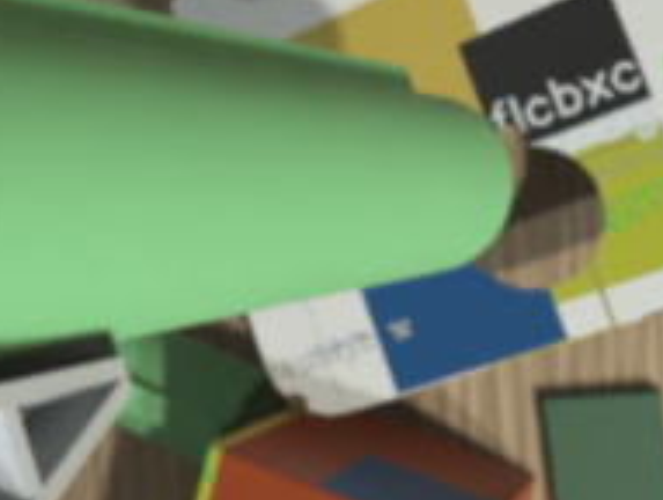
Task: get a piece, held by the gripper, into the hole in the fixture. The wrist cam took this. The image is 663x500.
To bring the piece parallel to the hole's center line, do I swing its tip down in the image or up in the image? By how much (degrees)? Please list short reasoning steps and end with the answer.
Tip at x=427, y=183
50 mm back along its center line: x=293, y=186
If it were straight, that would be at x=320, y=181
The difference has a component of 5.1 px down in the image
At about 7.58 px/mm, that's 5.1 / 7.58 = 0.7 mm
Its back end leans asin(0.7 / 50) = 1° that way, so its tip points up in the image
So: 1° down
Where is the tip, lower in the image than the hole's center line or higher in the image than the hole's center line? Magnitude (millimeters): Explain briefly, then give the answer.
Tip at x=427, y=183, hole at x=530, y=217
Gap along the axis ≈ 72.6 mm
Pushed straight in, it lands at x=517, y=184
Its miss has a component of 32.4 px up in the image
Scale that way ≈ 4.43 px/mm
Offset = 32.4 / 4.43 = 7.3 mm
So: 7.3 mm higher
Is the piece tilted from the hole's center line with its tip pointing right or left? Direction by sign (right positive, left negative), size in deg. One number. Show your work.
Tip at x=427, y=183
50 mm back along its center line: x=293, y=186
If it were straight, that would be at x=320, y=181
The difference has a component of 26.6 px left
At about 7.04 px/mm, that's 26.6 / 7.04 = 3.8 mm
Its back end leans asin(3.8 / 50) = 4° that way, so its tip points right
So: 4
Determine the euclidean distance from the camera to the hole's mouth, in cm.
27.1 cm
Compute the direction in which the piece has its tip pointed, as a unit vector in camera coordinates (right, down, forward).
[0.48, -0.01, 0.88]
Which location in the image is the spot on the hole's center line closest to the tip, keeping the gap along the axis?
x=444, y=226
